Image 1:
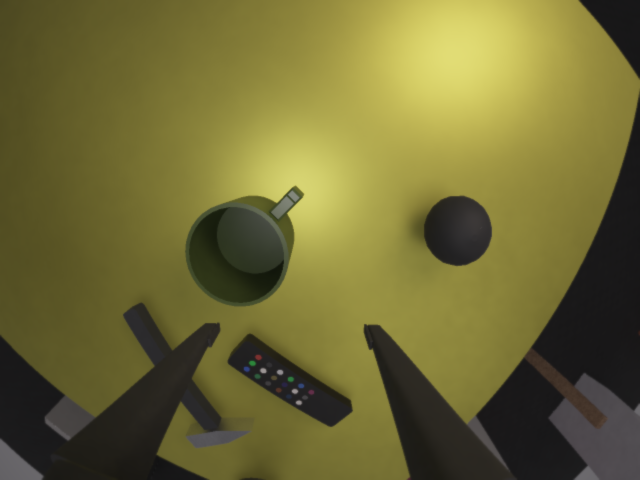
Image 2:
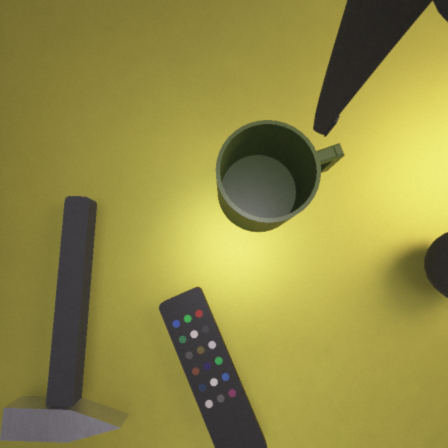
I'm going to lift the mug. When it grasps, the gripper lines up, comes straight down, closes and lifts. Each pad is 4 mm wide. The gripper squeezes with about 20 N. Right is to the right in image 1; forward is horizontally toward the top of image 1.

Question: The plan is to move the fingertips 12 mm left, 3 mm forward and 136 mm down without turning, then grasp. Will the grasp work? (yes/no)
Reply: yes

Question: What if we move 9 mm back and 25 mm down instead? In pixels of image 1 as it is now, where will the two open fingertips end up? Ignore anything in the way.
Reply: (234, 320) and (355, 321)

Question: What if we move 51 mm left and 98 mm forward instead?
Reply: (111, 123) and (244, 106)
